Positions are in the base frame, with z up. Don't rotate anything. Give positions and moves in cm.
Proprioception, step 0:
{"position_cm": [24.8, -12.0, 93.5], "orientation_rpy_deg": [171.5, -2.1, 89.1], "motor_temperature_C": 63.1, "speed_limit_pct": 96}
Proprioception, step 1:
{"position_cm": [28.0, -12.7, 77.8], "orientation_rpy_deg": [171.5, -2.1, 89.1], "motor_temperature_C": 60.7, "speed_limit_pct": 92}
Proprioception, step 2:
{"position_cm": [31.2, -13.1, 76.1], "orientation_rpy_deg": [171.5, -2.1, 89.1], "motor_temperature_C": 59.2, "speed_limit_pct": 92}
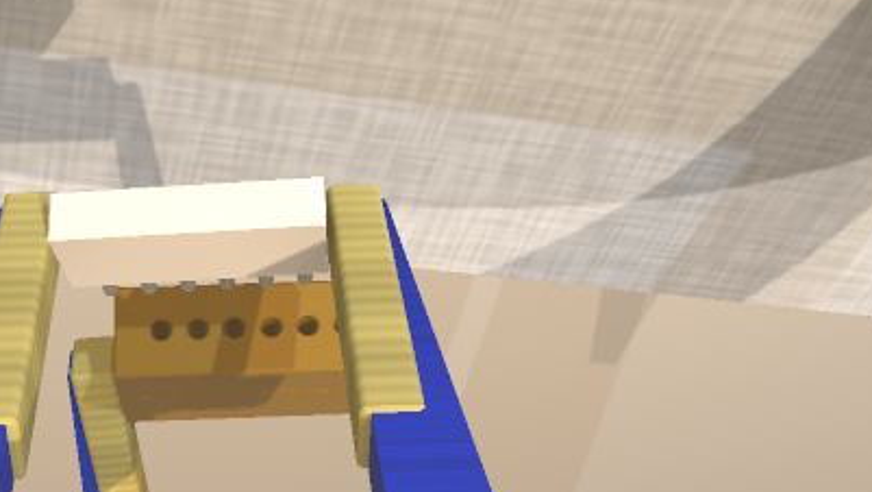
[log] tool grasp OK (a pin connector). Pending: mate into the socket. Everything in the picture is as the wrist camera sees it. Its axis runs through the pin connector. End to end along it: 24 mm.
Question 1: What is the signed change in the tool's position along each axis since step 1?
[3.2, -0.4, -1.7]

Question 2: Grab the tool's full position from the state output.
[31.2, -13.1, 76.1]
